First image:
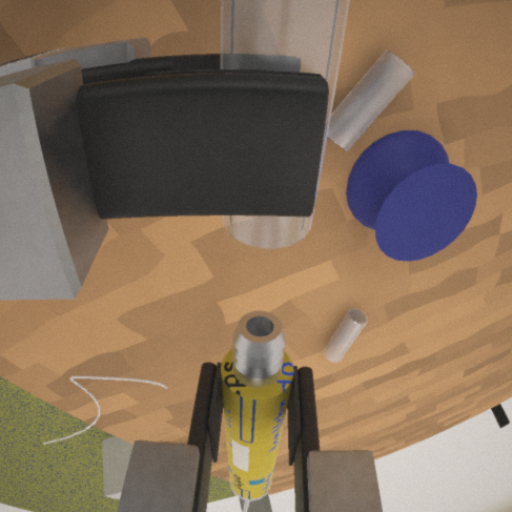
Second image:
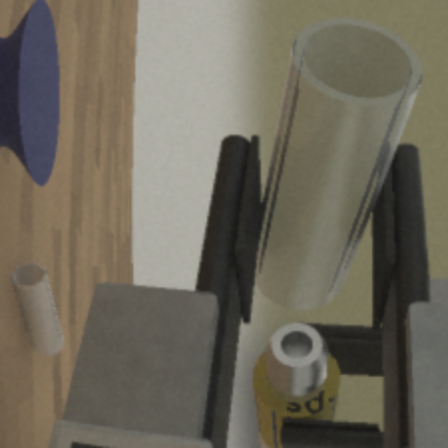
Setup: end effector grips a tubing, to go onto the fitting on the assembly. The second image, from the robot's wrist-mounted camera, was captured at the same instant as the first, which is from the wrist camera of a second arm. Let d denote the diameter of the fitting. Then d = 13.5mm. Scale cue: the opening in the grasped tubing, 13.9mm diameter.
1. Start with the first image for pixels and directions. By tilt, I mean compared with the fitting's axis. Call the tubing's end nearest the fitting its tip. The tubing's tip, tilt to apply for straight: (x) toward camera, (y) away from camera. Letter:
x

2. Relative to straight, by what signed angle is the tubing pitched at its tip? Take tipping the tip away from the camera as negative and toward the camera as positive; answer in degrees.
-8°

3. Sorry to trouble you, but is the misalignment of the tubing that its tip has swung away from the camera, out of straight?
Yes
